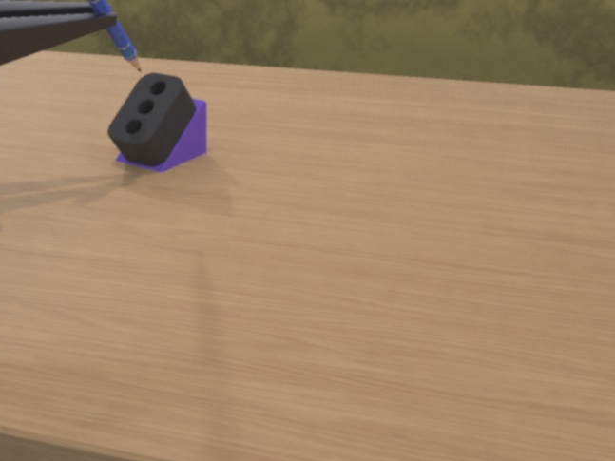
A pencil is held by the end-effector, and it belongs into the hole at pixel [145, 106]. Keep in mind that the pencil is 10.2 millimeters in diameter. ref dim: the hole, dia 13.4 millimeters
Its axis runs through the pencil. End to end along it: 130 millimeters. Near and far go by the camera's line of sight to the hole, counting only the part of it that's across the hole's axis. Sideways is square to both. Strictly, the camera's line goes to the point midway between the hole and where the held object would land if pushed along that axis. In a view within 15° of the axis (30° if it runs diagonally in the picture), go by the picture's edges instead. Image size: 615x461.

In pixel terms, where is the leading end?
(140, 71)
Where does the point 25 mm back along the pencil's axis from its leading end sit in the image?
(126, 48)
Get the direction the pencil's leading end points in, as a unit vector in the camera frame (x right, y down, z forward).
[0.33, 0.49, 0.81]
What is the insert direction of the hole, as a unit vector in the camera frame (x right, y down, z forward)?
[0.35, 0.53, 0.77]
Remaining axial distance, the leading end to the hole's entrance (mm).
32 mm
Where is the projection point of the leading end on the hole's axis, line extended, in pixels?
(127, 78)
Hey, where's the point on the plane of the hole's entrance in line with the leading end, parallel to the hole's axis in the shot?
(158, 100)
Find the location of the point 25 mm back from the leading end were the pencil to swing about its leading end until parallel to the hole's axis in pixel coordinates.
(125, 47)
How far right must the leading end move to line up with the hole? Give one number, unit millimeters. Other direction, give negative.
-10
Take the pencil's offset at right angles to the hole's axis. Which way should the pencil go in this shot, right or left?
It should go left.
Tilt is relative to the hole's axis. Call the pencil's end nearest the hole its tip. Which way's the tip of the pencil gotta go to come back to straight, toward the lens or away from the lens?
Toward
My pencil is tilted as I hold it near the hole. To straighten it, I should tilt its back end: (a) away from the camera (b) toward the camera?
a
